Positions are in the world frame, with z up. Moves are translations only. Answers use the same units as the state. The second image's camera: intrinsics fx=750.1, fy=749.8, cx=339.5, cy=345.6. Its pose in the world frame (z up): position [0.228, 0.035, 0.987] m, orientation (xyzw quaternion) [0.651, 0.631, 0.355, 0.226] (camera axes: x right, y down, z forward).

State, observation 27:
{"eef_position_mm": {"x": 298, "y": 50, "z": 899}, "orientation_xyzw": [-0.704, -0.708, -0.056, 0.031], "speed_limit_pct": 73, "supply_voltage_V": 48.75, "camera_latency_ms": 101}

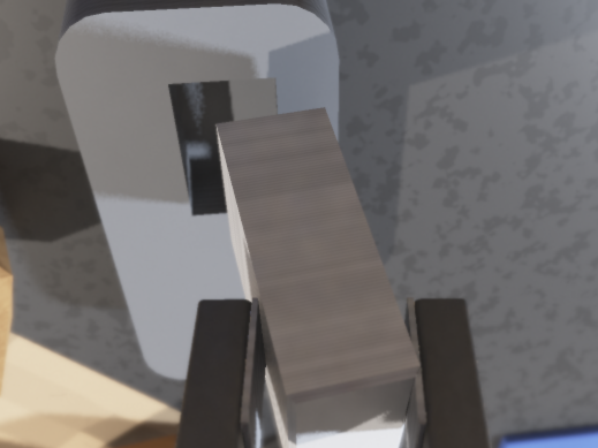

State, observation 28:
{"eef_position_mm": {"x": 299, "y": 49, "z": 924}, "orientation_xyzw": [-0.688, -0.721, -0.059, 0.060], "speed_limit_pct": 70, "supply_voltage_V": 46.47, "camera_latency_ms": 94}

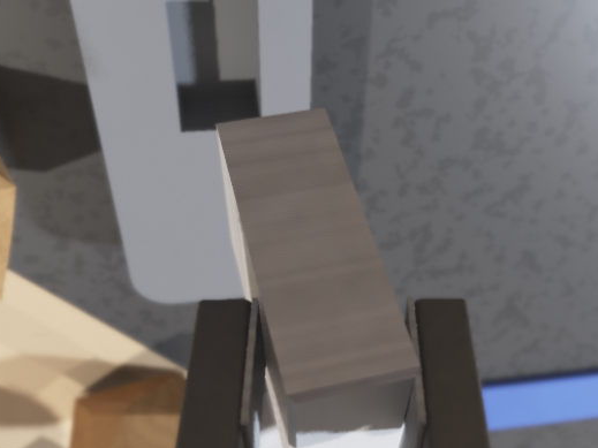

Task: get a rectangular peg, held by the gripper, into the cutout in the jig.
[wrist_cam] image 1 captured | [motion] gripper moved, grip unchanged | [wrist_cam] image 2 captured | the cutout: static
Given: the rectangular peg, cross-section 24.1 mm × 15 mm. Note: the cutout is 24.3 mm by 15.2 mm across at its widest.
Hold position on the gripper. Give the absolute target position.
{"x": 299, "y": 49, "z": 924}
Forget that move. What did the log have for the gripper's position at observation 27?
{"x": 298, "y": 50, "z": 899}
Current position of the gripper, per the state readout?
{"x": 299, "y": 49, "z": 924}
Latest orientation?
[-0.688, -0.721, -0.059, 0.060]
